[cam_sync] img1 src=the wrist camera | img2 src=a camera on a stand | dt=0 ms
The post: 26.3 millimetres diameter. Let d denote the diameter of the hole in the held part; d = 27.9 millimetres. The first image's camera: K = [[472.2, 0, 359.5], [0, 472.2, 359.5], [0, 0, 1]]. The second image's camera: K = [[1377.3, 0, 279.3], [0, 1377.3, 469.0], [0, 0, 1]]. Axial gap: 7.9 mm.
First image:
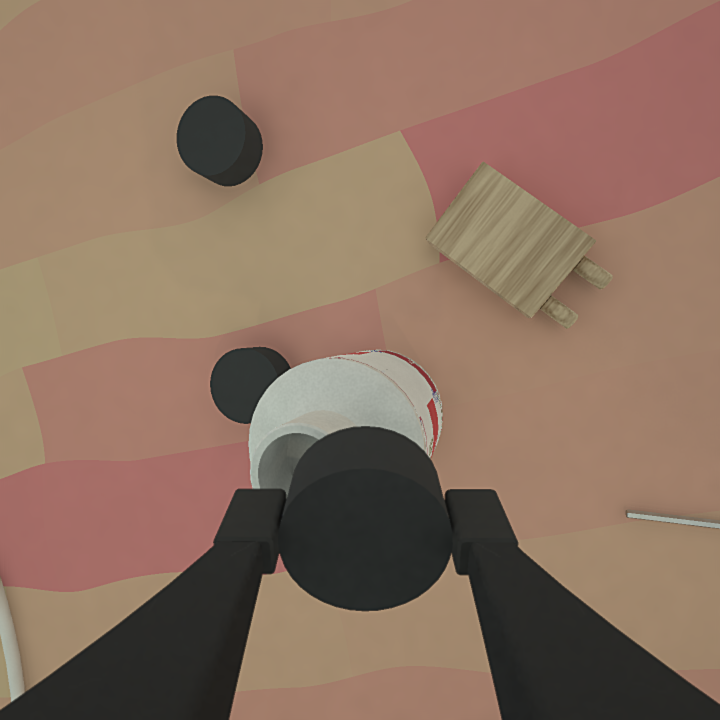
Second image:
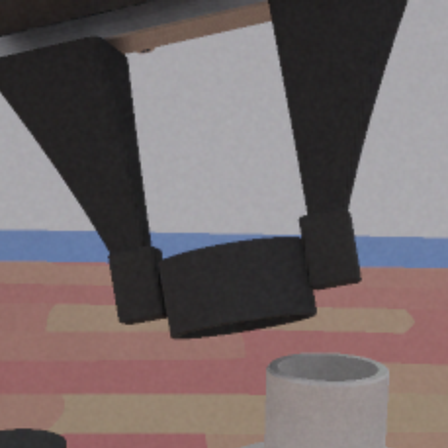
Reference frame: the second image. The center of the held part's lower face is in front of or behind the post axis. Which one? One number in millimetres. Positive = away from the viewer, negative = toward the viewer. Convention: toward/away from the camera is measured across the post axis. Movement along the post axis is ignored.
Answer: 1.6

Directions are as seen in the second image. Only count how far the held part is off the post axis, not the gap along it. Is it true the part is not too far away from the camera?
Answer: No

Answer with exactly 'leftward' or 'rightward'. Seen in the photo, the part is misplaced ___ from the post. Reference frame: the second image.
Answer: leftward

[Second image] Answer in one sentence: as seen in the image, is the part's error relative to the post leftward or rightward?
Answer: Its error is leftward.

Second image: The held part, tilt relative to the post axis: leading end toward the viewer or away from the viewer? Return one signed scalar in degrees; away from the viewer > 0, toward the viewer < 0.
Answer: -18

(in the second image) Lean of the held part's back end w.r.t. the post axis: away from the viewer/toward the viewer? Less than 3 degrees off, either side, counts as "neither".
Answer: away

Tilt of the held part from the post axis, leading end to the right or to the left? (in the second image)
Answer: right

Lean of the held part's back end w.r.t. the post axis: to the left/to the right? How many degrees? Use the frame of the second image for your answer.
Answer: 11 degrees left
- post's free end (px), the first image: [299, 477]
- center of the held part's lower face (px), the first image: [365, 492]
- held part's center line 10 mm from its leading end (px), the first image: [365, 522]
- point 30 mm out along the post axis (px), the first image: [235, 528]
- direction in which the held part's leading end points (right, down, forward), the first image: [0.01, -0.33, 0.94]
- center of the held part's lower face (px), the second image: [244, 326]
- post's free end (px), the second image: [328, 367]
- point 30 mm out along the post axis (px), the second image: [334, 226]
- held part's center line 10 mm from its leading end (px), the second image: [236, 280]
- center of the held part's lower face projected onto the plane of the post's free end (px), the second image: [243, 362]
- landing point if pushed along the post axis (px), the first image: [373, 480]
